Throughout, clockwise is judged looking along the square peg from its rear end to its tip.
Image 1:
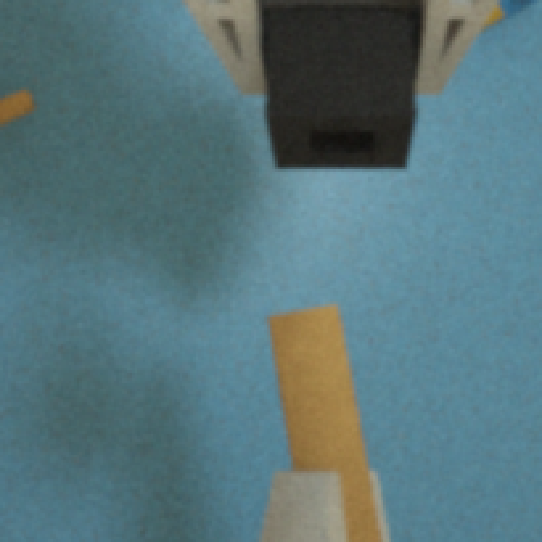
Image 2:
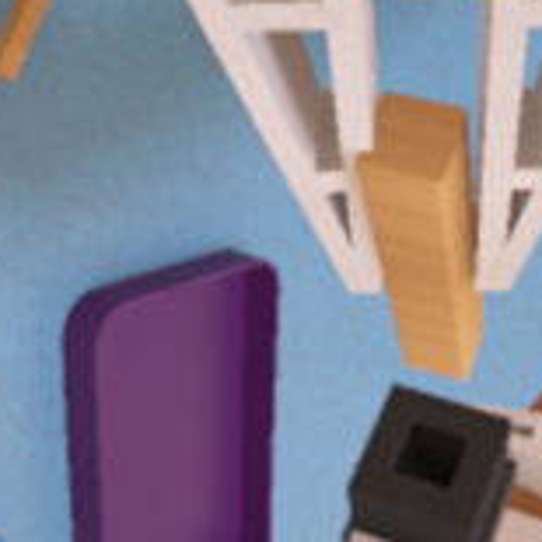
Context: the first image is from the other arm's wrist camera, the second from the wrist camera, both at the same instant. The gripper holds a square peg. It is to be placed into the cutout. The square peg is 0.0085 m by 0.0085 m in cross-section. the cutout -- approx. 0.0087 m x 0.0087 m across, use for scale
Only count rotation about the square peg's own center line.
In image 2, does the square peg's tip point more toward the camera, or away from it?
Away
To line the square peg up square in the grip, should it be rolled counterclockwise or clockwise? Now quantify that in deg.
Counterclockwise, 18 degrees
